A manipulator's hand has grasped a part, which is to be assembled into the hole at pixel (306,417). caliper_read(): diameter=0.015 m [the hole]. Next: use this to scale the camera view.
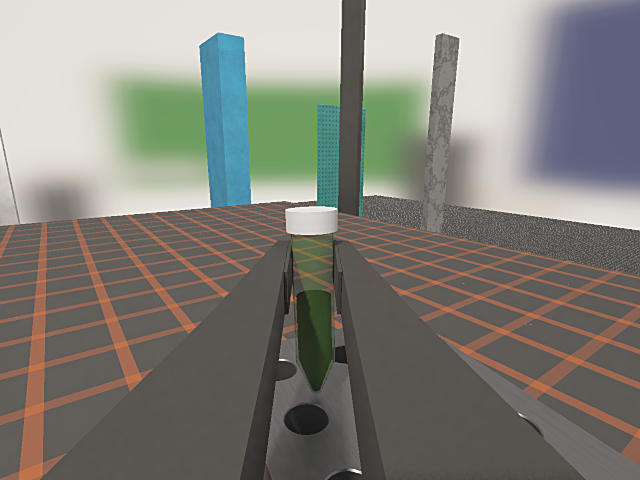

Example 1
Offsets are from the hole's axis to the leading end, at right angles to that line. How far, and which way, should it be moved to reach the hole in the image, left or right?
3.5 mm left
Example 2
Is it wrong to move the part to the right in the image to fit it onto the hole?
Yes
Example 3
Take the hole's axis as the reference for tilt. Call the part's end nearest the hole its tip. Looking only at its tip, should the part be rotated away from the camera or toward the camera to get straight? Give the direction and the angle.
Away from the camera, 3°
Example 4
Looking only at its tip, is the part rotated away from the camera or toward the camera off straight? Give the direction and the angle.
Toward the camera, 3°
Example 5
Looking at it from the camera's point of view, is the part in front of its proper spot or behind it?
behind
